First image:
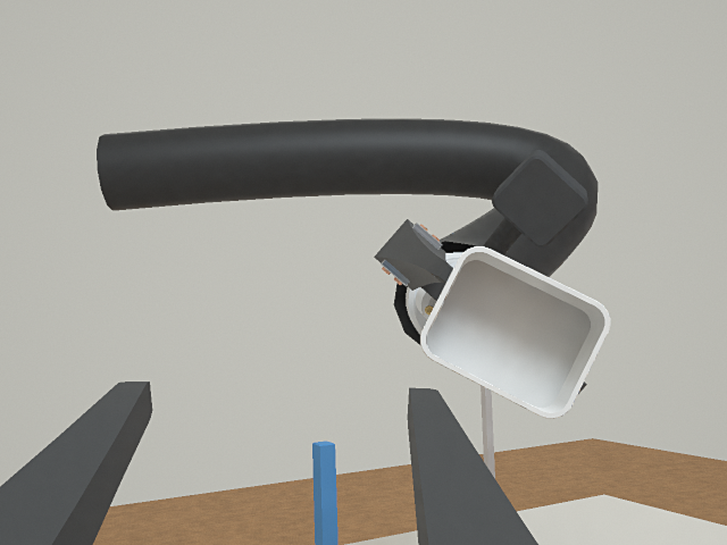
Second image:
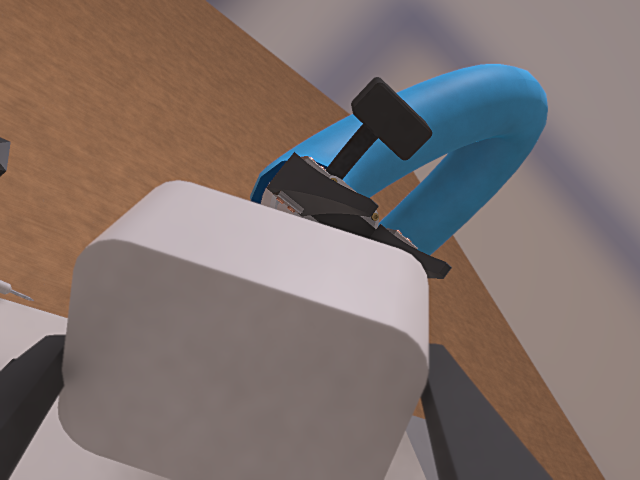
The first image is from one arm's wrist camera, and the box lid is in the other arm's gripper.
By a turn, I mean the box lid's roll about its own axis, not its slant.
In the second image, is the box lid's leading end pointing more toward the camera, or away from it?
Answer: Away
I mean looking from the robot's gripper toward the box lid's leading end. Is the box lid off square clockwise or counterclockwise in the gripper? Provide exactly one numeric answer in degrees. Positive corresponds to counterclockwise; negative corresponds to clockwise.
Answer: -14
